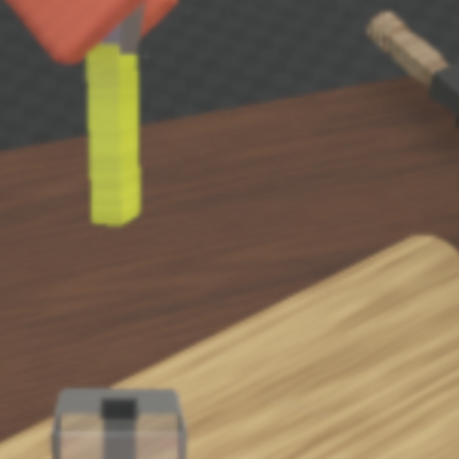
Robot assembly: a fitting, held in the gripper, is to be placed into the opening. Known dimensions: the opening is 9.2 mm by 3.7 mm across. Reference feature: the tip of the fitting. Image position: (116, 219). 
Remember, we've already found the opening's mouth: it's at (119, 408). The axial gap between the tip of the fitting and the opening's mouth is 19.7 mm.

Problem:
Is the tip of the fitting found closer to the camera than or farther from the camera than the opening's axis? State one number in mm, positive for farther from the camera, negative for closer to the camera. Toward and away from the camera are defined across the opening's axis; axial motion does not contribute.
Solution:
+11.4
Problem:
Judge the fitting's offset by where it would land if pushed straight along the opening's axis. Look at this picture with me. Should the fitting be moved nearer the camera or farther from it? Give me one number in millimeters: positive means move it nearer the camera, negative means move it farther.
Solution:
+11.4 mm
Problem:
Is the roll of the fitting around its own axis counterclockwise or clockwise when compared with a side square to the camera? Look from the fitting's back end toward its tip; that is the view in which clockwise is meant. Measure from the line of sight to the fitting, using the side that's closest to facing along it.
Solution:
clockwise
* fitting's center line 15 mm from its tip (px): (113, 80)
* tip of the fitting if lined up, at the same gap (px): (119, 228)
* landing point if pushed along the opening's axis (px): (116, 385)
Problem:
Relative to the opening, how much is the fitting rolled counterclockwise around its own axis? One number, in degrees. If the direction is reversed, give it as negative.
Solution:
-13
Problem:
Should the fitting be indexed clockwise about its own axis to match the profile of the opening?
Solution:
no
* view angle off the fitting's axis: 83 deg
